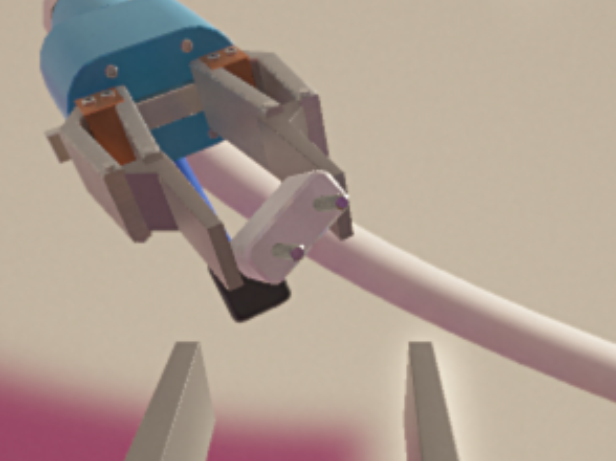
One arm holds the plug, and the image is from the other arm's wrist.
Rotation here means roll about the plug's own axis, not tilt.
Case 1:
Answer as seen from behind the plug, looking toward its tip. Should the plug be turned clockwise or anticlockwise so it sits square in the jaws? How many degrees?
anticlockwise, 24 deg
